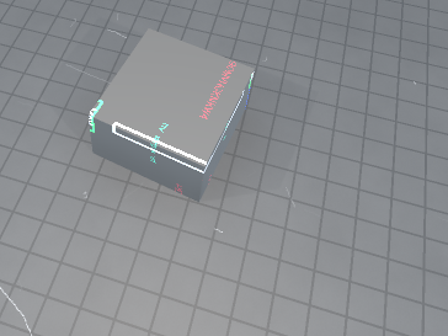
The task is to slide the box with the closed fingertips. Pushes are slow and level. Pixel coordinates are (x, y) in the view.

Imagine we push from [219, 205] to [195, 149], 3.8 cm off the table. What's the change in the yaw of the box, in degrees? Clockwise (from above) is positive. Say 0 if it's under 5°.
0
